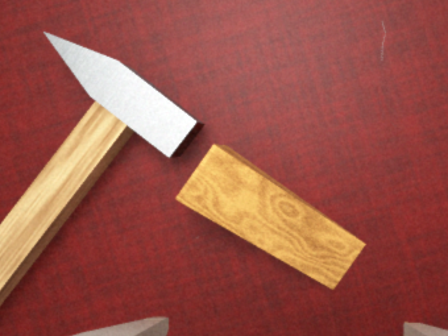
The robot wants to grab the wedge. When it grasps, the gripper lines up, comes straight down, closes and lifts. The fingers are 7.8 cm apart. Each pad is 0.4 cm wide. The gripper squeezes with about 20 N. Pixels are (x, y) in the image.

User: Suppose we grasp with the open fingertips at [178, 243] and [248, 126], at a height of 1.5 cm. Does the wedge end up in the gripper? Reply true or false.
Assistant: true
